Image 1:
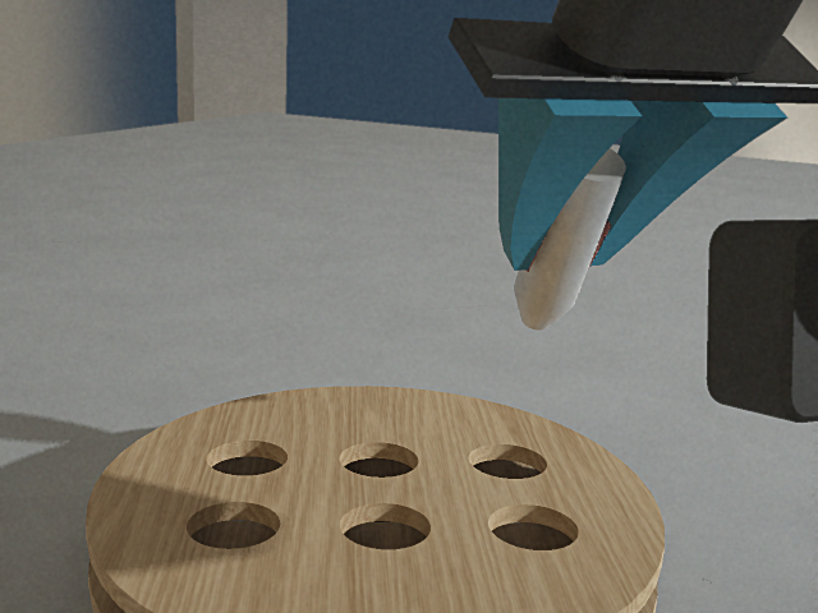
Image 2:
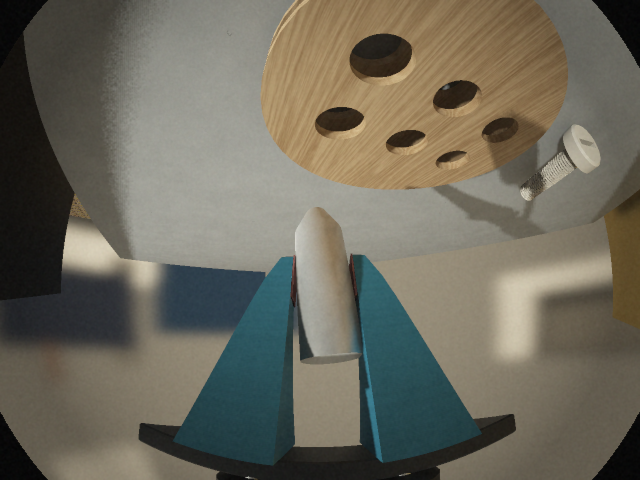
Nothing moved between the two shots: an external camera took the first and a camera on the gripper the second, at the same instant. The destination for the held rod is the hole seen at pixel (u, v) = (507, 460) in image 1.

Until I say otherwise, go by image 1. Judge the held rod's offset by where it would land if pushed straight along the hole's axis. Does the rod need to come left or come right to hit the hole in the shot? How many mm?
Left, 4.5 mm
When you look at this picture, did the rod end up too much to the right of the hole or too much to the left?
right
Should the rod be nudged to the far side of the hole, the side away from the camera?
No
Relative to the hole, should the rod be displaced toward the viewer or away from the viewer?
Toward the viewer
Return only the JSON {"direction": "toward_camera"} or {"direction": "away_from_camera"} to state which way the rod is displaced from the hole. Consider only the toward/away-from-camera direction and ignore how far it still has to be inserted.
{"direction": "away_from_camera"}
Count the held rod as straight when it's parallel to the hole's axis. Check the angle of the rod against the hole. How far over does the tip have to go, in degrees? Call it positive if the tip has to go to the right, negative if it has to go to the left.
+10°
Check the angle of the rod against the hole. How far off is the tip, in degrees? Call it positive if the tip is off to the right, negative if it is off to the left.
-10°
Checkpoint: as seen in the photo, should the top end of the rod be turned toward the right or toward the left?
left
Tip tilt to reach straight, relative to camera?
25° toward the camera.
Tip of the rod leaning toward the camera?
No
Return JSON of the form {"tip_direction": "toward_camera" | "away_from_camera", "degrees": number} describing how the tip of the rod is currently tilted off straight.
{"tip_direction": "away_from_camera", "degrees": 25}
